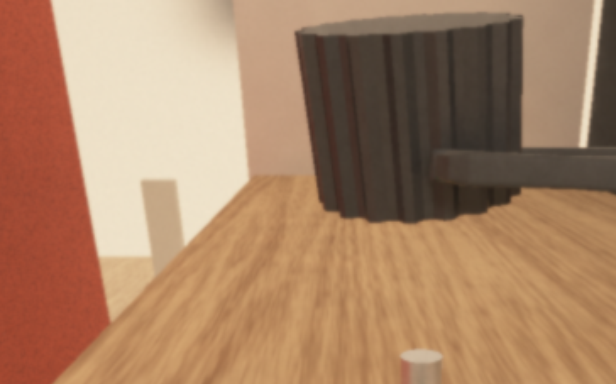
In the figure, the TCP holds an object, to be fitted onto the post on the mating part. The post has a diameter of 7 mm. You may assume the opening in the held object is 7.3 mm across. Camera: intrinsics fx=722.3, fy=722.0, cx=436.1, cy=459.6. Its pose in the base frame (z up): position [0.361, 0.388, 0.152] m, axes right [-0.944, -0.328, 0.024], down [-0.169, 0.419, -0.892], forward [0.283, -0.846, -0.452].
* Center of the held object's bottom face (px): (420, 192)
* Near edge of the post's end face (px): (421, 362)
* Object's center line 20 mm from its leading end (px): (410, 47)
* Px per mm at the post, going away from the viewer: 1.9
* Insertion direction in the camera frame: [-0.02, 0.89, 0.45]
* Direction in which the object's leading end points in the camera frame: [0.05, 0.82, 0.57]
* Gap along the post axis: 25.0 mm
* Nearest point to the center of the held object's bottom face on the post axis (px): (424, 197)
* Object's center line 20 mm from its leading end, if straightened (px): (422, 46)
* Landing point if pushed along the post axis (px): (418, 345)

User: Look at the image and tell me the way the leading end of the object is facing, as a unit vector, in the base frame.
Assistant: [-0.03, -0.16, -0.99]

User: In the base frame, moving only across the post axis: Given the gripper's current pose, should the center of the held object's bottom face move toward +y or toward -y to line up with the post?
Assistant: +y

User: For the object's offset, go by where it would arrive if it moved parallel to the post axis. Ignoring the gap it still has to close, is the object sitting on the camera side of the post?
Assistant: No

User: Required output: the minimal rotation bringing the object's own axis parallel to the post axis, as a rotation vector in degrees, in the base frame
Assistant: [9, -2, 0]

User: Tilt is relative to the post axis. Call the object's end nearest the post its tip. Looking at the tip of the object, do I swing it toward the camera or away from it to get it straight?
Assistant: Toward

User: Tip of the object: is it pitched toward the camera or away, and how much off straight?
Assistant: Away, 8°

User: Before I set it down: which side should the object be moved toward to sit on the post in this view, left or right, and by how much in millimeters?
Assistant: Right, 0.6 millimeters

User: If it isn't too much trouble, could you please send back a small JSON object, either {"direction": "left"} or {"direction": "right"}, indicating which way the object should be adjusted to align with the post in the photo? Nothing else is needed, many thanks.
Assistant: {"direction": "right"}

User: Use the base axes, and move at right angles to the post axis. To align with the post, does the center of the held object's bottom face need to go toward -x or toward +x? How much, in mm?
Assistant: -x, 2.5 mm
